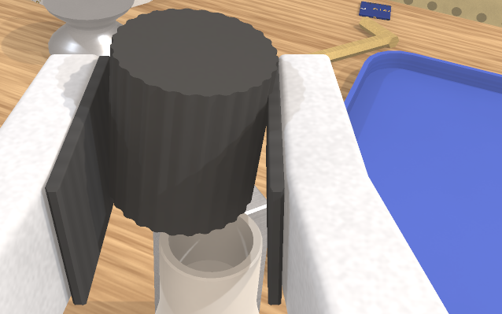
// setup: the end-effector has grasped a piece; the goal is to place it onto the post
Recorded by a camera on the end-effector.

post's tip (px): [211, 238]
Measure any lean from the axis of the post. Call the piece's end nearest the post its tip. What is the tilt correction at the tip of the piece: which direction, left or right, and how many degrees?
Right, 4°
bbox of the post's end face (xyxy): [159, 202, 262, 279]
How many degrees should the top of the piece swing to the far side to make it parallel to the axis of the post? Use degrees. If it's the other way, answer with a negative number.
1
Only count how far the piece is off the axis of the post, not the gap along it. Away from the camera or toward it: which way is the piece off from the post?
away
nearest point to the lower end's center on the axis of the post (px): [213, 191]
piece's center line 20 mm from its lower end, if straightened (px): [182, 66]
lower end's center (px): [181, 181]
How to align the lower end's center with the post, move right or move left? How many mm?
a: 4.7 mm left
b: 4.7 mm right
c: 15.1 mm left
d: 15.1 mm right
b
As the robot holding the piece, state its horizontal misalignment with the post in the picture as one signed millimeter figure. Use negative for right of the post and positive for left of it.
+4.7 mm
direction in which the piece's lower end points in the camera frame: [-0.15, 0.82, 0.55]
